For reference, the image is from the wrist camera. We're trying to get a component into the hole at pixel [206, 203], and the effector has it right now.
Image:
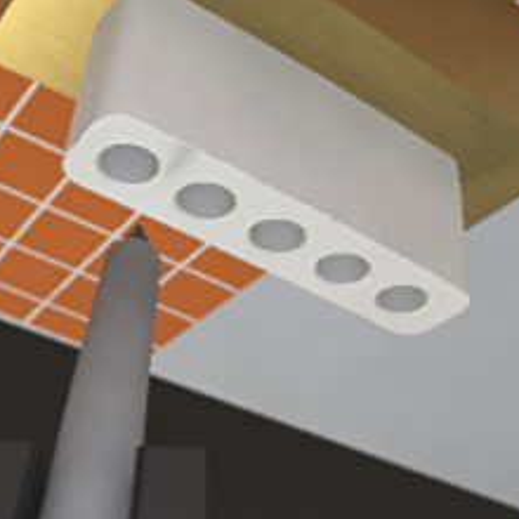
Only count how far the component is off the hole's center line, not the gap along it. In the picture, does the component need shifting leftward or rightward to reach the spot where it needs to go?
It needs shifting rightward.

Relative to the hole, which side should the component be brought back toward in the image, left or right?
Right

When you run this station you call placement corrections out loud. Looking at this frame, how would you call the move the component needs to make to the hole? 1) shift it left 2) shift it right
2

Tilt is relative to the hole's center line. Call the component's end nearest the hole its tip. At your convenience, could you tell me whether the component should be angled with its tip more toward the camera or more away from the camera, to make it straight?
Toward
